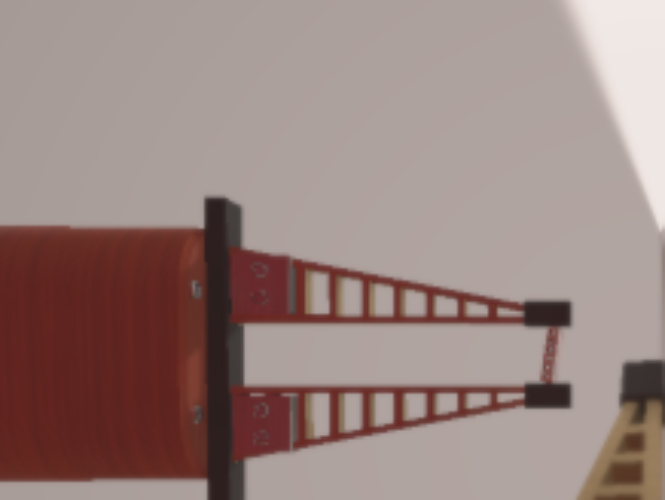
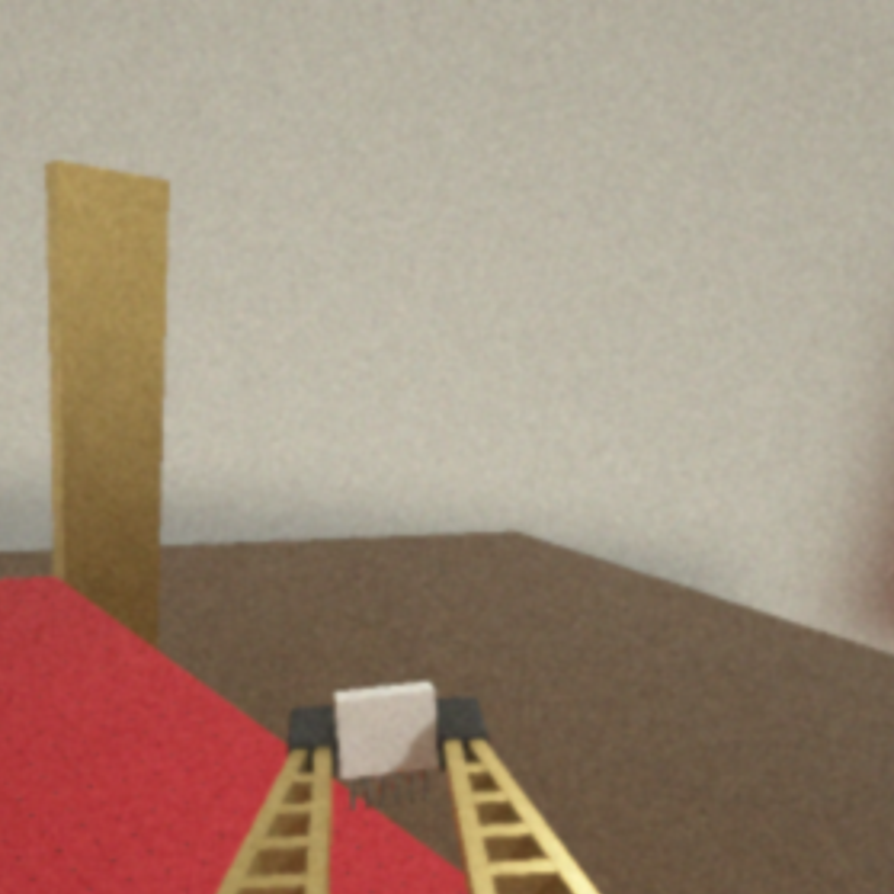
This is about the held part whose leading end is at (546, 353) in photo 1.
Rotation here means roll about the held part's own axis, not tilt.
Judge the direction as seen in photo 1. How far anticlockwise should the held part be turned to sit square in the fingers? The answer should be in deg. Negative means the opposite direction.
9
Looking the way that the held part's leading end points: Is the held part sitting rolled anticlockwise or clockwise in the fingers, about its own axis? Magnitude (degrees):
Anticlockwise, 9°
